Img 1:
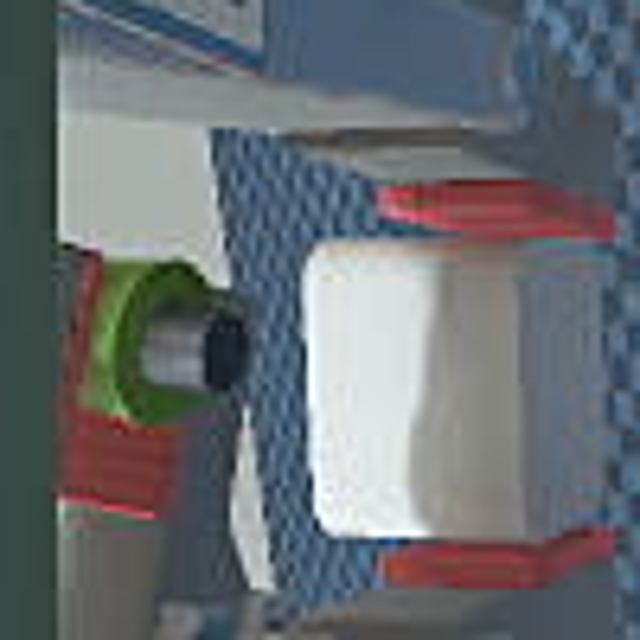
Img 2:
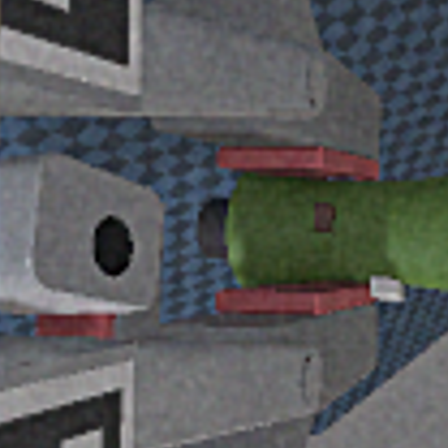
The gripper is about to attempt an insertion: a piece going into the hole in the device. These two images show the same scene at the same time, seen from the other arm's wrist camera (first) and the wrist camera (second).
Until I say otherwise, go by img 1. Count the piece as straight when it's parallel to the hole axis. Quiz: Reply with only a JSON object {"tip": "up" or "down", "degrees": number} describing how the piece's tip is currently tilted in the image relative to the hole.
{"tip": "down", "degrees": 8}

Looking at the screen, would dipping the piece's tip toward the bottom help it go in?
No
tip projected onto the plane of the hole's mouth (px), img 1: (364, 353)
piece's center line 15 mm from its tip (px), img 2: (324, 230)
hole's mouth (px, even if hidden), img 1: (354, 361)
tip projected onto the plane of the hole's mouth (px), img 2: (117, 234)
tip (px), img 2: (209, 228)
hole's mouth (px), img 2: (113, 246)

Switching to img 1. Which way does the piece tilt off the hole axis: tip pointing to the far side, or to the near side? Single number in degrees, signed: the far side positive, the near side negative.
3
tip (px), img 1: (225, 353)
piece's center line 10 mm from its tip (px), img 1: (125, 337)
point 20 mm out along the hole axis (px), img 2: (251, 238)

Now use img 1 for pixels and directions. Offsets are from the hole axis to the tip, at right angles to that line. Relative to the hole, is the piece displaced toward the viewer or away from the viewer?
Away from the viewer

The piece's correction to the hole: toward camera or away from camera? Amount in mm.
Toward camera, 2 mm.

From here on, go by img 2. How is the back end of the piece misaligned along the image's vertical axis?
Tilted down

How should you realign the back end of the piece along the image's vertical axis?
Tilt it up
